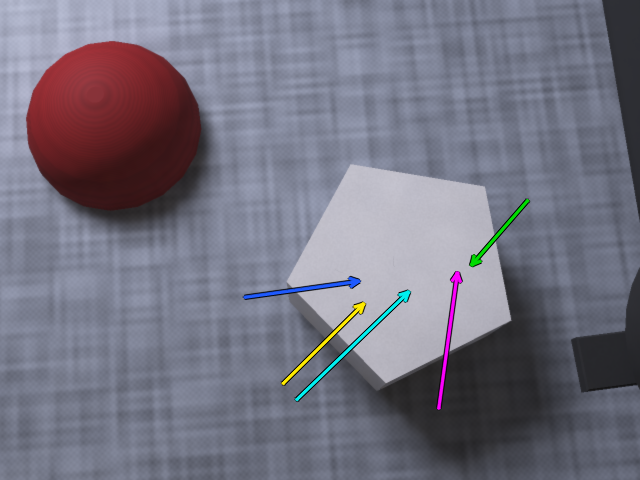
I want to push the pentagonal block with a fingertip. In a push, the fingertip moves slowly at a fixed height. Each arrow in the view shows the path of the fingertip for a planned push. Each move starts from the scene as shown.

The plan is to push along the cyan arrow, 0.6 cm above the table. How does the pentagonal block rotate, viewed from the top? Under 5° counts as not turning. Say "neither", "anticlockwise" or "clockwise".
anticlockwise

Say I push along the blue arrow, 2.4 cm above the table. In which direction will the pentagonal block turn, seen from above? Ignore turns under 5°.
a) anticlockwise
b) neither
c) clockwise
b

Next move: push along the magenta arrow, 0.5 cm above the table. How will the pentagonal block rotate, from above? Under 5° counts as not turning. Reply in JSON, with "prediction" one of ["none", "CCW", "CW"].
{"prediction": "CCW"}
